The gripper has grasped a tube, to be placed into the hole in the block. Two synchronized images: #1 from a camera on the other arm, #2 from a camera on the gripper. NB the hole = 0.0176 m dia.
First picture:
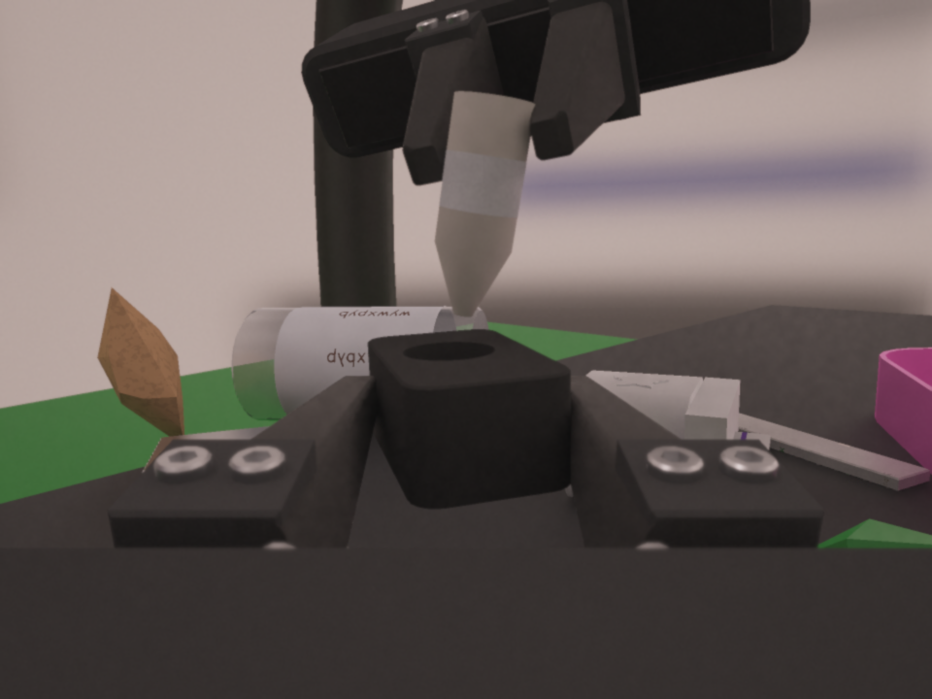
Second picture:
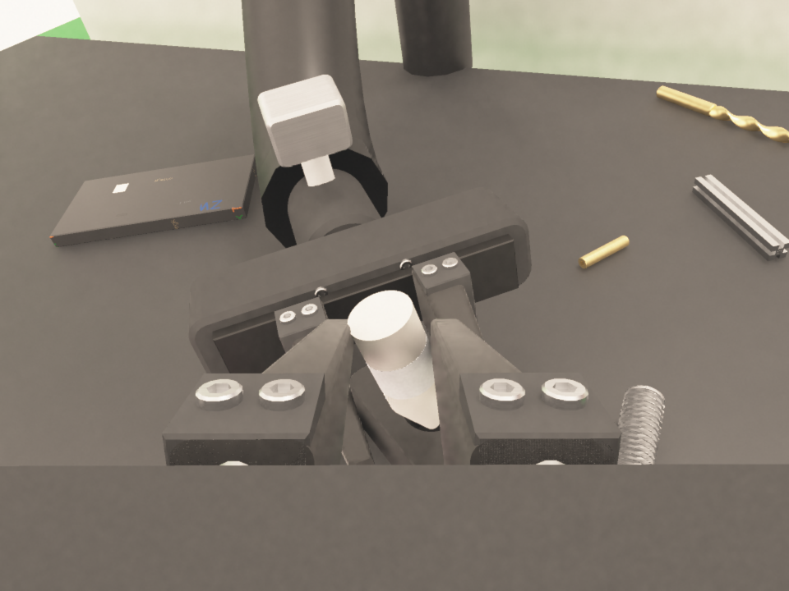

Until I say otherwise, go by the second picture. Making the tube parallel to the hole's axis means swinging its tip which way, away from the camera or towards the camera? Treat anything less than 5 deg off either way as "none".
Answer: none
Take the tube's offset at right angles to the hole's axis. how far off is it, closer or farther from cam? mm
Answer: closer, 9.8 mm
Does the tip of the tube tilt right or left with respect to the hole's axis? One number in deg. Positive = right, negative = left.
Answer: 11
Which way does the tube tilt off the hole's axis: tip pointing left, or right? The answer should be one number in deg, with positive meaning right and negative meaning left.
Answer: 11
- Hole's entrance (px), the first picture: (449, 350)
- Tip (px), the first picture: (462, 314)
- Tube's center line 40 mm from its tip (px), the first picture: (493, 107)
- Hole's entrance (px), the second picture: (432, 405)
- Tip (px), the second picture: (432, 422)
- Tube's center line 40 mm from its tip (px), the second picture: (381, 319)
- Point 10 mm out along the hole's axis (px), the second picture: (429, 383)
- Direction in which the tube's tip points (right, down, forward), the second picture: [0.32, 0.71, 0.62]
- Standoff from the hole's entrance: 5.4 mm
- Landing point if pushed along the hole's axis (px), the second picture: (434, 434)
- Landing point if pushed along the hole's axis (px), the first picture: (463, 341)
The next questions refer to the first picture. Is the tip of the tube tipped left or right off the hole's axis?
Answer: Left
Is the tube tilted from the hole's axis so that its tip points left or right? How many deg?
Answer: Left, 10 deg
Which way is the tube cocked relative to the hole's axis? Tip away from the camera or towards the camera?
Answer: Away
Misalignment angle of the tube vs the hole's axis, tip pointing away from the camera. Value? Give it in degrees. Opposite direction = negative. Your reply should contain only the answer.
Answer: 4
